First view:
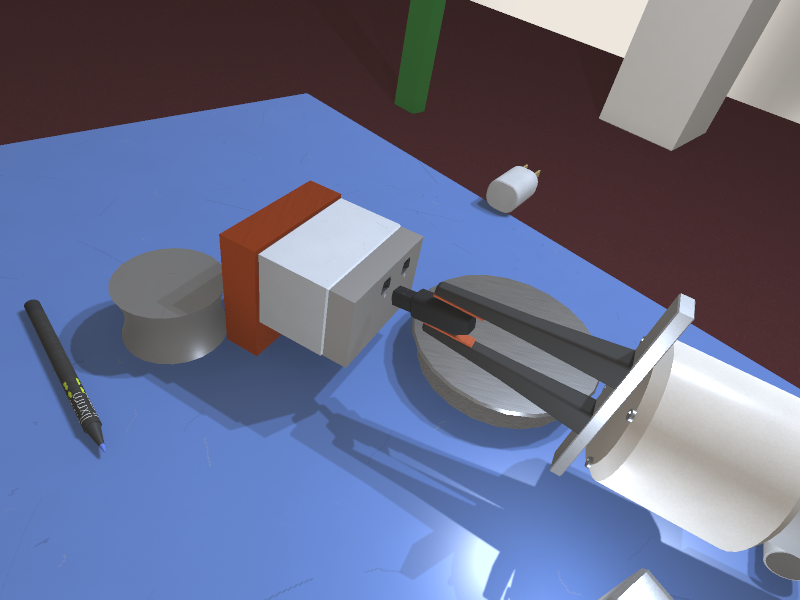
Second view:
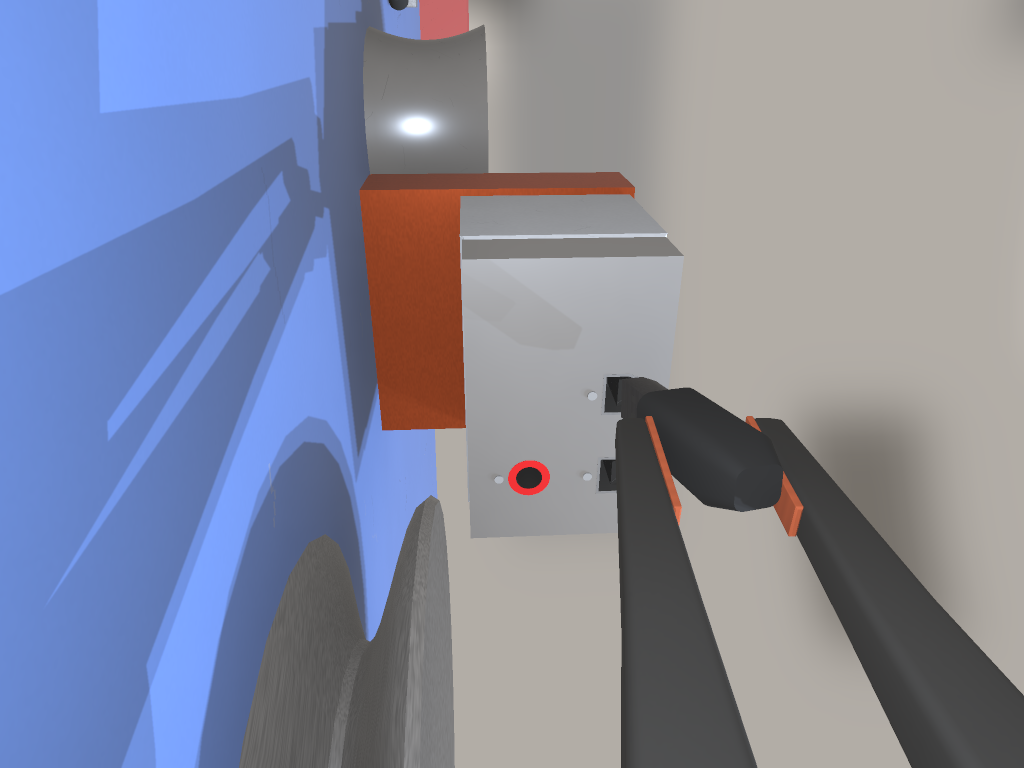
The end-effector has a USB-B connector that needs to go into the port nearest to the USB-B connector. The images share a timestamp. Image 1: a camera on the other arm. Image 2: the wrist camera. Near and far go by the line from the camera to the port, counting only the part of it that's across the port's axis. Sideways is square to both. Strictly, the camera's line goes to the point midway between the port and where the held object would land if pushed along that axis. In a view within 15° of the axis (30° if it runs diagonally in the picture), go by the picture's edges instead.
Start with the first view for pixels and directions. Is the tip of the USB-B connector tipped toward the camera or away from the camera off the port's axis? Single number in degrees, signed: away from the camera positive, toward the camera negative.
14
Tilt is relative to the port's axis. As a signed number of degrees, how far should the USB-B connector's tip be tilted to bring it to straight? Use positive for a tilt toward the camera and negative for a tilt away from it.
+14°
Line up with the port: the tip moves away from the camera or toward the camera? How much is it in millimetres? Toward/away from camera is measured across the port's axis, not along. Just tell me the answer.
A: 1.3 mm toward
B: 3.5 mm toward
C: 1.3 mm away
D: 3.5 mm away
D
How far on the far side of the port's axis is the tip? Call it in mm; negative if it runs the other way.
-3.5
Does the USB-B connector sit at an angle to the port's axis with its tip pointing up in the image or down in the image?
Down
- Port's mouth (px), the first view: (386, 285)
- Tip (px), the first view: (396, 294)
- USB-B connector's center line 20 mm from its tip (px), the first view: (431, 308)
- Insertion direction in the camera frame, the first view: [-0.86, -0.42, 0.28]
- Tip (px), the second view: (637, 395)
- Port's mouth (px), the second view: (623, 394)
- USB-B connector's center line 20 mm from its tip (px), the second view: (687, 433)
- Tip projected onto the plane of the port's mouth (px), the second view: (629, 378)
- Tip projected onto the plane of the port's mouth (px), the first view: (382, 287)
